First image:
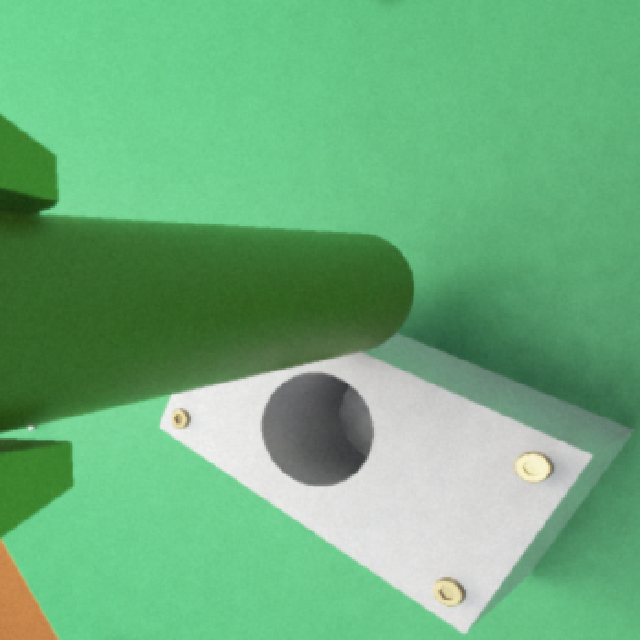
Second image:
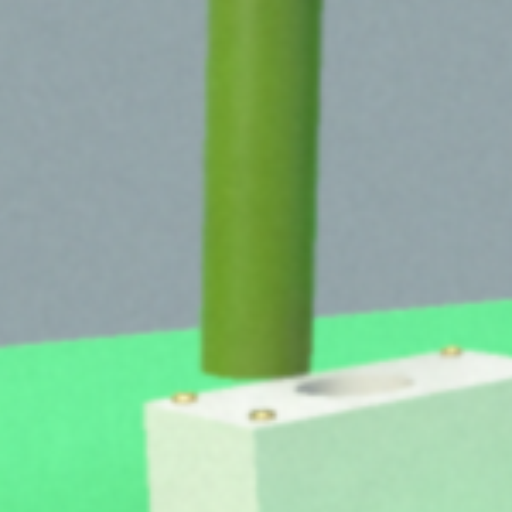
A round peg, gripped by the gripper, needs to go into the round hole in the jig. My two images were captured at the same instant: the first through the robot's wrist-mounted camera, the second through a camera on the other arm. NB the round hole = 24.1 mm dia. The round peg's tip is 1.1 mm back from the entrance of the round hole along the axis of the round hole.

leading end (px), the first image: [349, 294]
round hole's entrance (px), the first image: [313, 429]
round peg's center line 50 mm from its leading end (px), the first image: [201, 306]
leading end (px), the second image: [256, 369]
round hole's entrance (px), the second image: [355, 385]
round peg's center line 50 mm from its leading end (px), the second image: [262, 135]
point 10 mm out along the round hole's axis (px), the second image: [352, 337]
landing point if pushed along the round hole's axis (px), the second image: [256, 374]
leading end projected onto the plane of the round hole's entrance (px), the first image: [352, 294]
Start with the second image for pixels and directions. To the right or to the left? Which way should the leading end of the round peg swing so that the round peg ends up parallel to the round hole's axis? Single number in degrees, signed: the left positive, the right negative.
-4
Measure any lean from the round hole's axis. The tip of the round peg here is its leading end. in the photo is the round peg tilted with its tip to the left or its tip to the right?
left
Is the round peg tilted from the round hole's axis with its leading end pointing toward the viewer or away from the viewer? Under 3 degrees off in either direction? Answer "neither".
neither
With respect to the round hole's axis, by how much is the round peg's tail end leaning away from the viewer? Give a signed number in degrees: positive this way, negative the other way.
-2
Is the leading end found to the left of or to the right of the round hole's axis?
left
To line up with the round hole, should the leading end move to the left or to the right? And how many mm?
right, 19.7 mm
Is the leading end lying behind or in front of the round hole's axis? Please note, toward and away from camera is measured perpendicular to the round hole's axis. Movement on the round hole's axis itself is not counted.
behind
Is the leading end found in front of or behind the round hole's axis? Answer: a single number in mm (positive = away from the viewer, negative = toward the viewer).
20.4
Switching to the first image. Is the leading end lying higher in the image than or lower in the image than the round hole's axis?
higher
